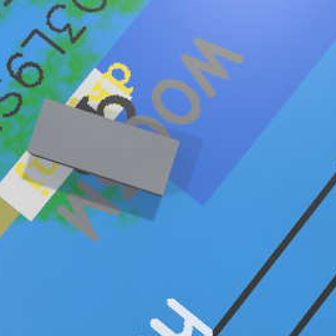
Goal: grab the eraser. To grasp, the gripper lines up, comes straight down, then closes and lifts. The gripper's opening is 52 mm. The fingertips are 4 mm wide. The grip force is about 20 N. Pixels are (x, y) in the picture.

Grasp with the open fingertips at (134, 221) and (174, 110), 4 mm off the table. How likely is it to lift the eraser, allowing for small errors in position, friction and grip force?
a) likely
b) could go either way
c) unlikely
a
